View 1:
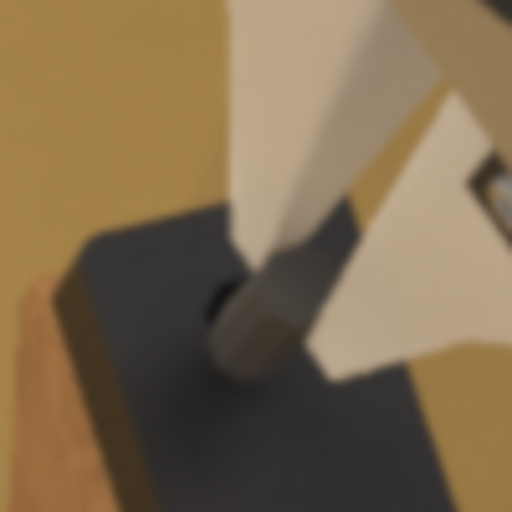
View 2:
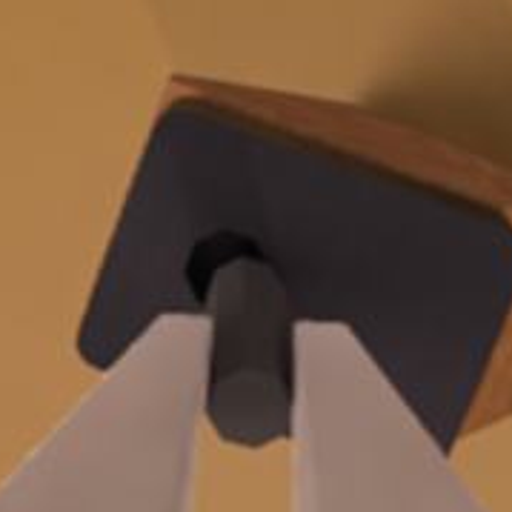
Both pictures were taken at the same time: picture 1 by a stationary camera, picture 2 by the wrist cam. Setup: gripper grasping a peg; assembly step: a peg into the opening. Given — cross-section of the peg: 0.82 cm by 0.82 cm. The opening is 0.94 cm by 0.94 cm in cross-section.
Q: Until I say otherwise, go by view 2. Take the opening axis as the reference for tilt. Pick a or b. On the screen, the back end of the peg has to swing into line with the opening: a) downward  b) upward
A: b
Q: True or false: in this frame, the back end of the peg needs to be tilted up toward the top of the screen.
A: True
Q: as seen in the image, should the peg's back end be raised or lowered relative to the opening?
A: it should be raised.
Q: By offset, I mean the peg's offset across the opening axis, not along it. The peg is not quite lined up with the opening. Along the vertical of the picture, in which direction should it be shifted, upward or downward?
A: Upward
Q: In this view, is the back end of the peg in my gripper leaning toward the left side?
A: No
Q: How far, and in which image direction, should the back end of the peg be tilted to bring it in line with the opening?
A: 2° to the left
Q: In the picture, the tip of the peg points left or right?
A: left
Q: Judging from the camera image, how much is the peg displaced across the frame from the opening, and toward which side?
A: 2.2 mm toward the right
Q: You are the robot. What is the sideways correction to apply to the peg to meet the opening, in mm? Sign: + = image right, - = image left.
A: -2.2 mm
